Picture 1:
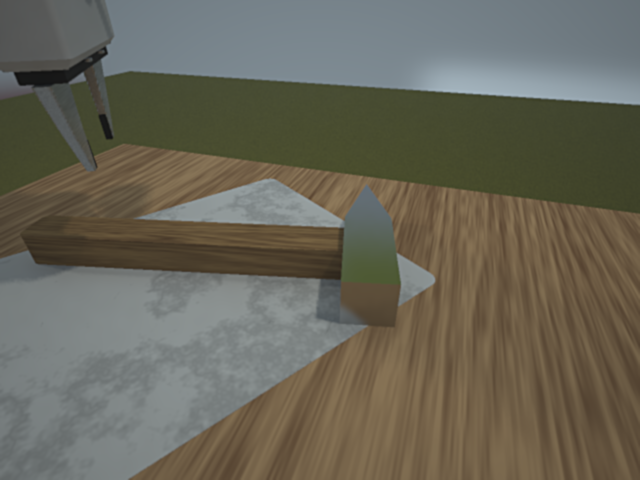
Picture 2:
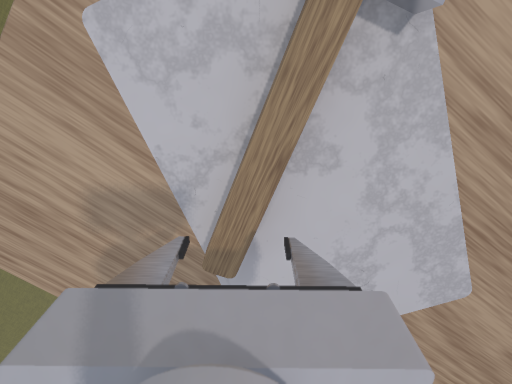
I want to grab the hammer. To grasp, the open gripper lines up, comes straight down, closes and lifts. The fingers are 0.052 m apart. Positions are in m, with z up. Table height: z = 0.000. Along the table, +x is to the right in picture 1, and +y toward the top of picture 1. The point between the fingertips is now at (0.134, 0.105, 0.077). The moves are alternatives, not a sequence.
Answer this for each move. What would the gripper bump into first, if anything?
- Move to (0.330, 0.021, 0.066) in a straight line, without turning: Nothing
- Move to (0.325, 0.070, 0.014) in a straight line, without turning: The hammer
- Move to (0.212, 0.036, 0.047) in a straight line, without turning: Nothing
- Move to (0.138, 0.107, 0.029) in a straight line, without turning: Nothing
